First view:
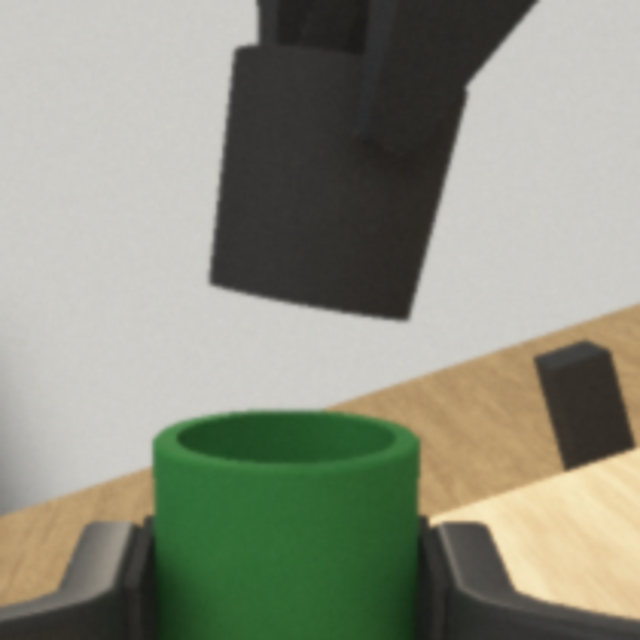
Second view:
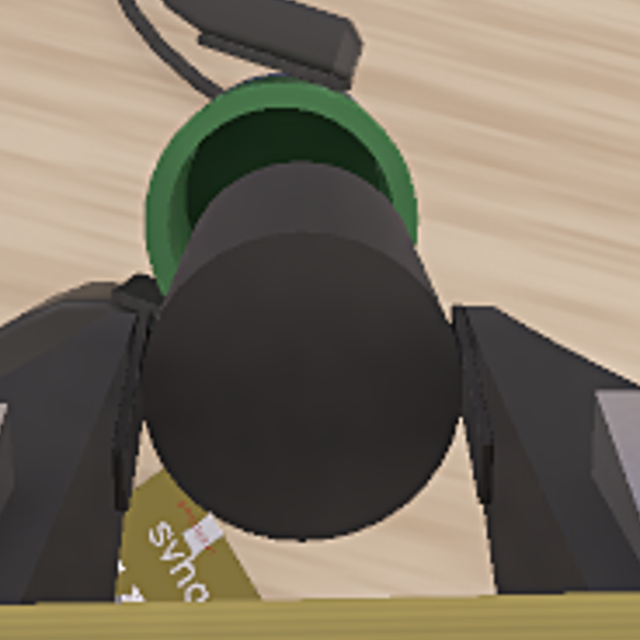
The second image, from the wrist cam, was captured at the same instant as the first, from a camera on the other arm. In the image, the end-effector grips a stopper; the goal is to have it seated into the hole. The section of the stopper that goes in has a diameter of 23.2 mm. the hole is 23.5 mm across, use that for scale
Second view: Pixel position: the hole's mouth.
x=281, y=221
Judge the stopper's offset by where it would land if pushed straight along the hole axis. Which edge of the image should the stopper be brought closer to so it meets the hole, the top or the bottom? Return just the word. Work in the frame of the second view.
top
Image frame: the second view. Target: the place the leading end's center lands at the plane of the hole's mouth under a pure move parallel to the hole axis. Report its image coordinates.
x=299, y=252
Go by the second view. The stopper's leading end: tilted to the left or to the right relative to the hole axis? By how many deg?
0°
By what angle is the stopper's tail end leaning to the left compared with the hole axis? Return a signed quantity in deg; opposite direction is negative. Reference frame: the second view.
0
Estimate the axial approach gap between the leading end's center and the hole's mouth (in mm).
14.0
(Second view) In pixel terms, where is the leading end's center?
x=300, y=275
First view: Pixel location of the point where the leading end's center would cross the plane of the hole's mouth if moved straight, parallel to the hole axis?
x=308, y=430
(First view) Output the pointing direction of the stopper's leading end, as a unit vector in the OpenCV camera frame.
[-0.18, 0.97, 0.16]
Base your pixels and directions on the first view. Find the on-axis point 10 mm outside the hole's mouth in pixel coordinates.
x=286, y=342
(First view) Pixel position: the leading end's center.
x=308, y=301
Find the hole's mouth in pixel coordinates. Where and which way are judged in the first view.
x=286, y=435
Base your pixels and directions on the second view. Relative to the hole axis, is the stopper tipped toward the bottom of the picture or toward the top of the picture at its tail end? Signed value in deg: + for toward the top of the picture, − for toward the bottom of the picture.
-11
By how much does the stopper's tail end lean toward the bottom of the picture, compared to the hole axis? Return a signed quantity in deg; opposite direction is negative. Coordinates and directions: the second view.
11
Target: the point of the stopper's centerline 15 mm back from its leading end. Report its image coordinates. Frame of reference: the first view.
x=334, y=159
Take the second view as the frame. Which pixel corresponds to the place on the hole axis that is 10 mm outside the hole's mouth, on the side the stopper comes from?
x=280, y=235
